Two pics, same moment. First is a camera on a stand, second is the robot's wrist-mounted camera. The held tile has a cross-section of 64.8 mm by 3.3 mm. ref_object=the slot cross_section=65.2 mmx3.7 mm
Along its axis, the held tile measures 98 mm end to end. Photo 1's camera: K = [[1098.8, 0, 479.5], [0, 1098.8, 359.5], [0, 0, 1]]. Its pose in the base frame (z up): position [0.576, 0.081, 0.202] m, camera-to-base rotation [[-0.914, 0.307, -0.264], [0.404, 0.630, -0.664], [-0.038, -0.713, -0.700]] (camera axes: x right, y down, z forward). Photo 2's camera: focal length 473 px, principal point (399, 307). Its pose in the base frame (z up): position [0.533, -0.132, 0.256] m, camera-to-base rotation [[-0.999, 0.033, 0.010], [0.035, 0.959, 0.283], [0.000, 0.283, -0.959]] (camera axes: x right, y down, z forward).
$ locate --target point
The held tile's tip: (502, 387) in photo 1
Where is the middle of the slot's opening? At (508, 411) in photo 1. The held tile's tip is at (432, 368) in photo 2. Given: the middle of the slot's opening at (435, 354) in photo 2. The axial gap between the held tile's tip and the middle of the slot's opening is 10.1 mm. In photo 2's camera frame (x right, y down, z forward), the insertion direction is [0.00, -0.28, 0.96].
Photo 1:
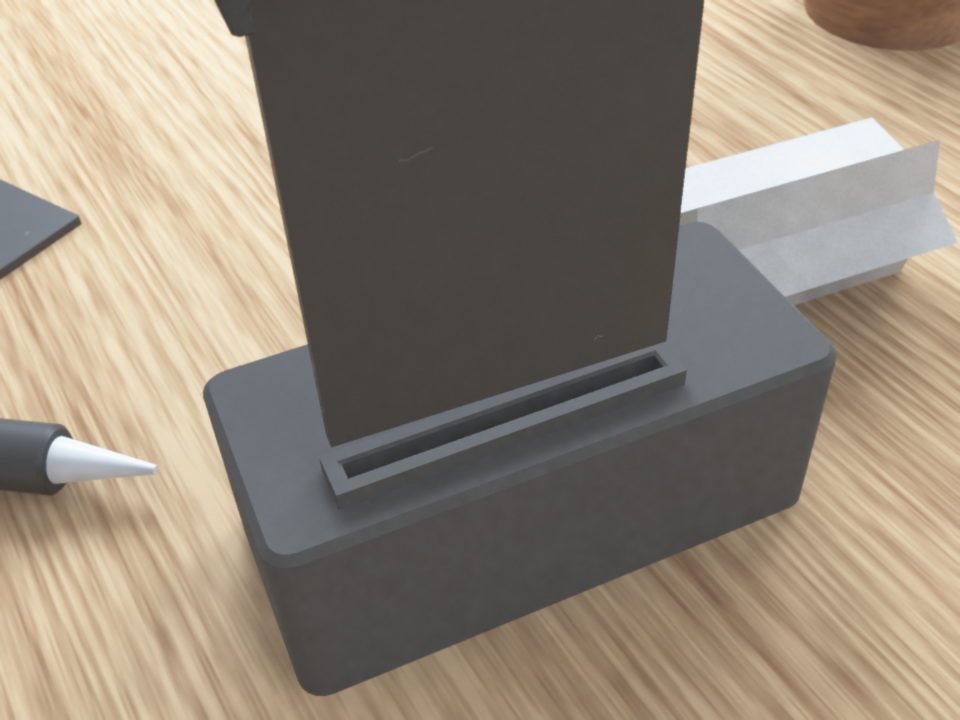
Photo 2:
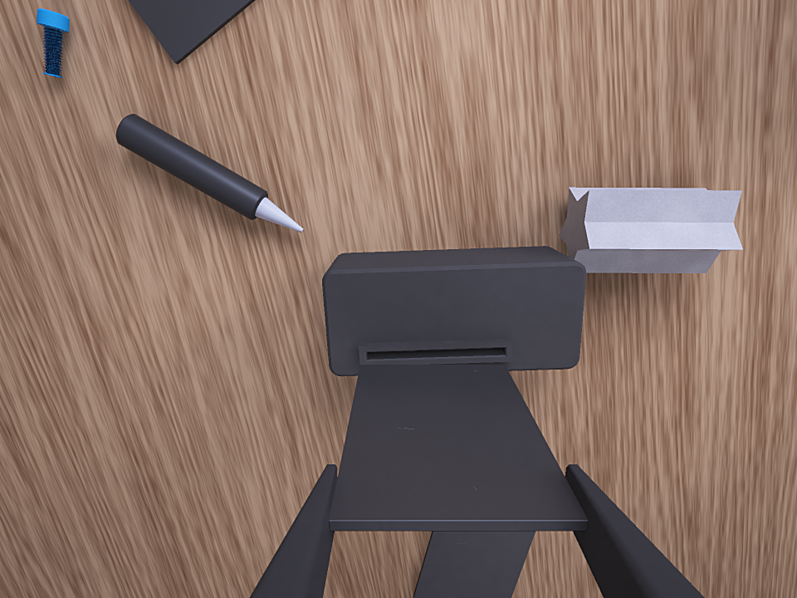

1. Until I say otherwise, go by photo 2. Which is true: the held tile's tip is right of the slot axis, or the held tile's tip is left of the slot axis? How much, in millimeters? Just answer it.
left, 3 mm
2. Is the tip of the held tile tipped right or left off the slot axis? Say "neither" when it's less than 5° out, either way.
neither
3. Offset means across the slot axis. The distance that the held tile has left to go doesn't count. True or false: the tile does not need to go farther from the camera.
True
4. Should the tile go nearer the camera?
Yes
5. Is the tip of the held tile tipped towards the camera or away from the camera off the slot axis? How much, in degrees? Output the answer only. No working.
0°
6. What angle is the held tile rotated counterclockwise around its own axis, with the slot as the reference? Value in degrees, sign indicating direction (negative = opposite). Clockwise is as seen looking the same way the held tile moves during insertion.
-2
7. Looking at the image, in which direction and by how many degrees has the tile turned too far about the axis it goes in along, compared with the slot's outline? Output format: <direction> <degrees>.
clockwise 2
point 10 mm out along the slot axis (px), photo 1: (507, 374)
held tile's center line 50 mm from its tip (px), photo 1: (494, 151)
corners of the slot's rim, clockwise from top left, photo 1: (341, 462), (654, 352), (663, 364), (347, 476)
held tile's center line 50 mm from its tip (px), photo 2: (442, 426)
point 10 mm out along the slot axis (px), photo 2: (437, 362)
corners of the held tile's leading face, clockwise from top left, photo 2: (360, 364), (505, 364), (504, 371), (360, 371)
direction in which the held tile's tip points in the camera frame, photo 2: [0.00, -0.28, 0.96]
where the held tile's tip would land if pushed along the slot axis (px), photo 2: (431, 359)
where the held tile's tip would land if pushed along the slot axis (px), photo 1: (503, 424)
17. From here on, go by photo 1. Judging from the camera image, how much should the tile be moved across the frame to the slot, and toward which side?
1 mm toward the right
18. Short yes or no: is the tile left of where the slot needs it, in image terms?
Yes
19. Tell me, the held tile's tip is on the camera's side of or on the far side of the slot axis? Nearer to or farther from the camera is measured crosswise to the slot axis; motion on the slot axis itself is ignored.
camera's side
